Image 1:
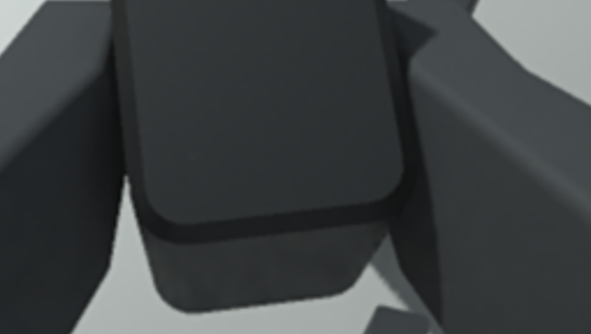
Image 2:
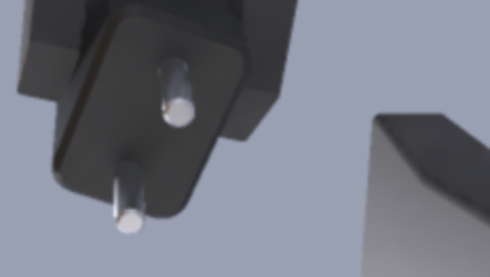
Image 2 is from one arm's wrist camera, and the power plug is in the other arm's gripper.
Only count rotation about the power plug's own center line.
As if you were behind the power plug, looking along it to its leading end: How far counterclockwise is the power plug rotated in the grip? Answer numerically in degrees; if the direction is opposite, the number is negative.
+7
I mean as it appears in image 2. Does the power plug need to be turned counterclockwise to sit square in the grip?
Yes
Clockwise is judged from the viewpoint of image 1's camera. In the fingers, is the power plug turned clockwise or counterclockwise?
Counterclockwise
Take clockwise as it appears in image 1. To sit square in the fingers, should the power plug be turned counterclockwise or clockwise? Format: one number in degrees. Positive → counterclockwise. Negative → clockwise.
-7
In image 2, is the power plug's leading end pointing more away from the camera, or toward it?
Toward
